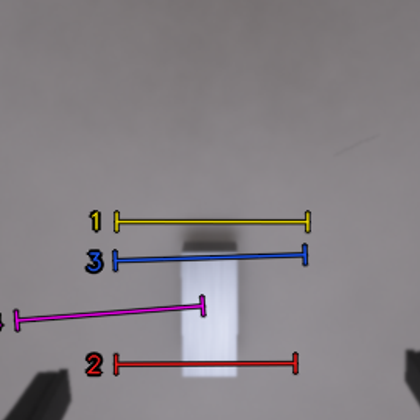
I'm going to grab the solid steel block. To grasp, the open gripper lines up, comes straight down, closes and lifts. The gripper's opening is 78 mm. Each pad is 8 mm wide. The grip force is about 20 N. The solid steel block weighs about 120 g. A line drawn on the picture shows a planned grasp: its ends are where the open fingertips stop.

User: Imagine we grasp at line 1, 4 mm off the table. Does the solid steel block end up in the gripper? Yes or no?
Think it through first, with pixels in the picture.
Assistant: Open fingertips: (116, 221) and (307, 222)
Way in: clear.
Between the pads: nothing. They close 6 mm to the side of it.
Answer: No
